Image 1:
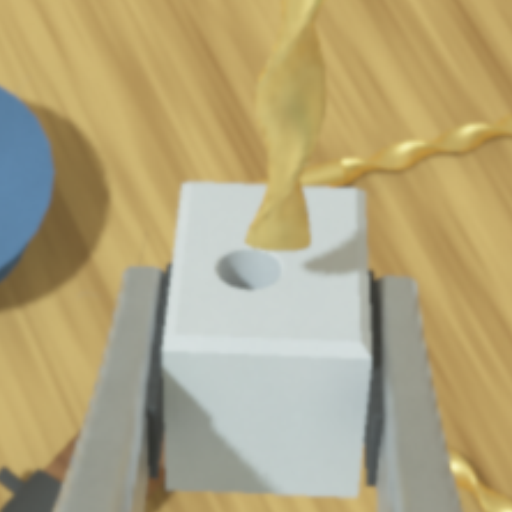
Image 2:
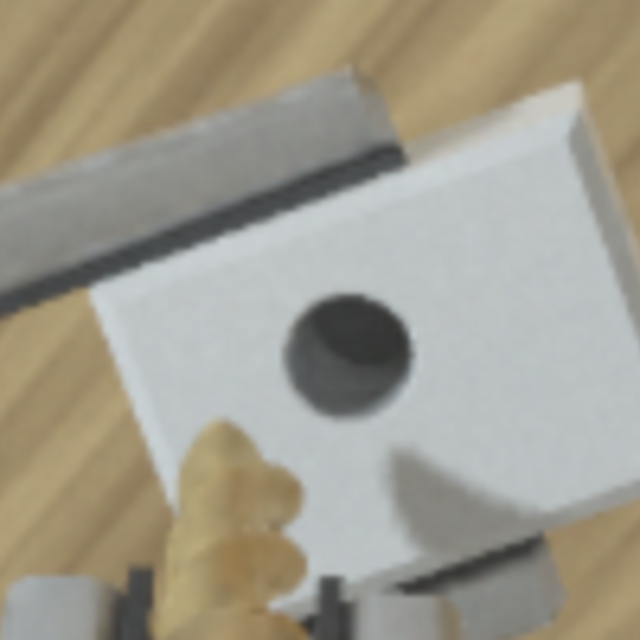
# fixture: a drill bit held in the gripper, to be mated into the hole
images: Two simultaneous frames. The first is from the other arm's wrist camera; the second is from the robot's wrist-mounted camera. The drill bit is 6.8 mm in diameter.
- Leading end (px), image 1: (277, 243)
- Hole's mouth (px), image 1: (249, 267)
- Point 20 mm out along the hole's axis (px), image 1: (253, 113)
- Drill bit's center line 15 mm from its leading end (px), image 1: (289, 114)
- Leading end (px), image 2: (240, 476)
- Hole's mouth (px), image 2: (350, 358)
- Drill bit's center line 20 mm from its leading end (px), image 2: (236, 552)
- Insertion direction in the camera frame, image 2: [0.06, -0.21, 0.98]
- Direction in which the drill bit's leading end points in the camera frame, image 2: [-0.01, -0.23, 0.97]
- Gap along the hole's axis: 9.0 mm
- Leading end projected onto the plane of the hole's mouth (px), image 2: (253, 448)
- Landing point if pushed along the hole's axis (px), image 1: (274, 309)
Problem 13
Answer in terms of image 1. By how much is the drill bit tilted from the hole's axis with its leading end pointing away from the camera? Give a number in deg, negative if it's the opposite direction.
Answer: -3
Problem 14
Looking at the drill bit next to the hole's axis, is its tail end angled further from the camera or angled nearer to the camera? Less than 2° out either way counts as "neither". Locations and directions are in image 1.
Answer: Further
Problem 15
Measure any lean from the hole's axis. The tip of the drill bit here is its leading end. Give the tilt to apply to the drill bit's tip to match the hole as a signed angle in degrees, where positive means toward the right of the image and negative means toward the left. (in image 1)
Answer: +2°
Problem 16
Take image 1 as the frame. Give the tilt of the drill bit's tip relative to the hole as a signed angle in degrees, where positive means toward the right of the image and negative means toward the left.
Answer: -2°
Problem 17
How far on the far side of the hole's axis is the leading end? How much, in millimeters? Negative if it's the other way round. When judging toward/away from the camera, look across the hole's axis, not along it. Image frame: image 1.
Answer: -6.8
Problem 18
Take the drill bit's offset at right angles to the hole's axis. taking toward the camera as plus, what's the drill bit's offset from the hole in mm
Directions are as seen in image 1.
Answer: +6.8 mm
